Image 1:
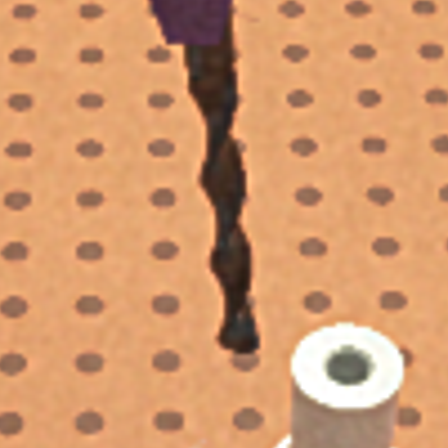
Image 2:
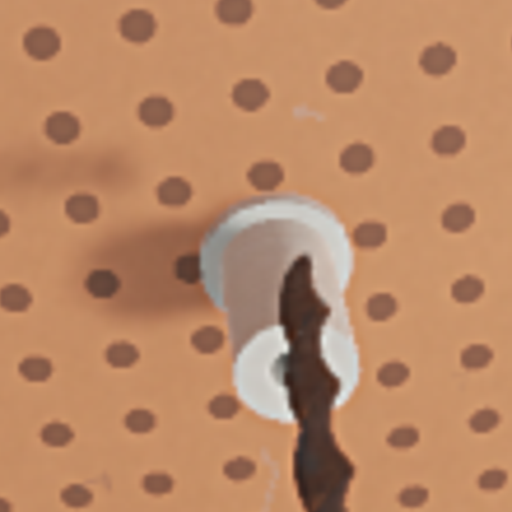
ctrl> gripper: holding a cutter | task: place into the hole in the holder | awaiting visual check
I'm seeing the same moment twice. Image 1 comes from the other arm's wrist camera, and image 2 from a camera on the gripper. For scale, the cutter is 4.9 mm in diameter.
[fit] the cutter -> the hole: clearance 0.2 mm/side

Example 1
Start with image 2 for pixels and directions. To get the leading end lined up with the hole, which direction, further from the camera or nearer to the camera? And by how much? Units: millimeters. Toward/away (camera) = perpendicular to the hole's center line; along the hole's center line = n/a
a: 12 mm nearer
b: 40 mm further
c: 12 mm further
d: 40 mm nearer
c
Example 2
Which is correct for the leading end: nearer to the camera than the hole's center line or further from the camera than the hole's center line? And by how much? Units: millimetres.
nearer, 12 mm
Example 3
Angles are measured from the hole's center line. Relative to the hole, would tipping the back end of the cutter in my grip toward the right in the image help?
Yes
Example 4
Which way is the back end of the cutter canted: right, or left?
It's canted left.
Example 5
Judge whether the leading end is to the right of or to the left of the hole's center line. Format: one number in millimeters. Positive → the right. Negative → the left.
2
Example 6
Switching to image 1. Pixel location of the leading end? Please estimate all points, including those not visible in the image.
(238, 345)
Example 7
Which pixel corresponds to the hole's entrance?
(348, 366)
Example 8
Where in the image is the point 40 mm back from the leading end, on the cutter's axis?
(211, 70)
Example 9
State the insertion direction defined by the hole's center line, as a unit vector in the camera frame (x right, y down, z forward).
[-0.02, 0.54, 0.84]
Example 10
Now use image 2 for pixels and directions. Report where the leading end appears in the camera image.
(301, 275)
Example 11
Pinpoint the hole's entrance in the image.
(297, 372)
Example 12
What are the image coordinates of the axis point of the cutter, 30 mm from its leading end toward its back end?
(323, 459)
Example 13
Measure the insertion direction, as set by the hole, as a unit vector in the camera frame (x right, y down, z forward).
[-0.18, -0.34, 0.92]
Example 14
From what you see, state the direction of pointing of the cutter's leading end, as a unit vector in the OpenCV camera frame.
[-0.13, -0.26, 0.96]
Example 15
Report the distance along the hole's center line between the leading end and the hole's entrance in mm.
1 mm
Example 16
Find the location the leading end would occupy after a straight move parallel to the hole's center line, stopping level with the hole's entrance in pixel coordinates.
(299, 267)
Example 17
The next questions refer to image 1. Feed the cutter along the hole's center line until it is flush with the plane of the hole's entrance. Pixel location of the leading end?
(238, 353)
